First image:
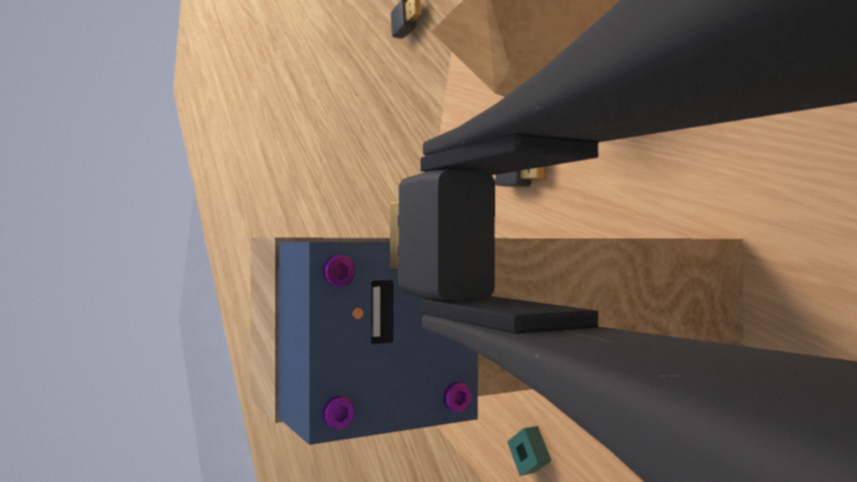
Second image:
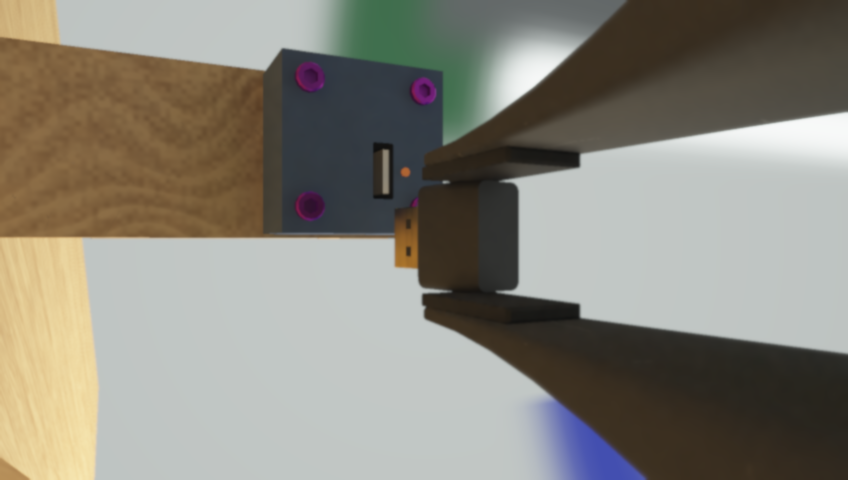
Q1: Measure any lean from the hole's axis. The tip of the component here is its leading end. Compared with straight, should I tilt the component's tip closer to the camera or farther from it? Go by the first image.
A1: Closer to the camera.
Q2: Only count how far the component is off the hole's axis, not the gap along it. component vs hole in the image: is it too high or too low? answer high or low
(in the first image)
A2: high
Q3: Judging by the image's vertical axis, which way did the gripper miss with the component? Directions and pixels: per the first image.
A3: Up
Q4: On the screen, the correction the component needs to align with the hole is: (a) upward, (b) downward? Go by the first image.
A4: (b) downward
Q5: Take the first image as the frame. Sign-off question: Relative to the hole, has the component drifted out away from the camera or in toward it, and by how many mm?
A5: In toward the camera, 2.3 mm
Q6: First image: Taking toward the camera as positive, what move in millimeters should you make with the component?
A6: -2.3 mm
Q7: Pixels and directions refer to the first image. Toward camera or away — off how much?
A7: 2.3 mm toward the camera.
